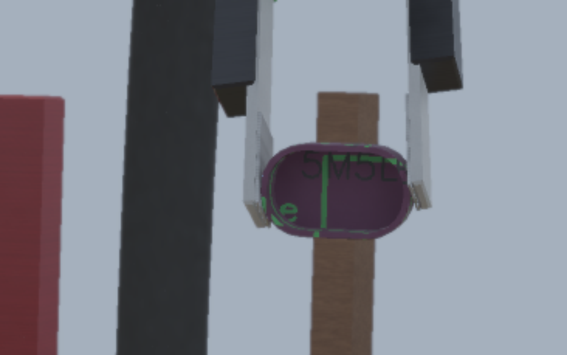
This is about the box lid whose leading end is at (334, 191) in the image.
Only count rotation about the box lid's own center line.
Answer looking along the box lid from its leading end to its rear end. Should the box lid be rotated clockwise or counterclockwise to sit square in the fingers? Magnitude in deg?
8.5° counterclockwise
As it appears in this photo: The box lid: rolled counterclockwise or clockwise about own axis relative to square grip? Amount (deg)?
8.5° clockwise
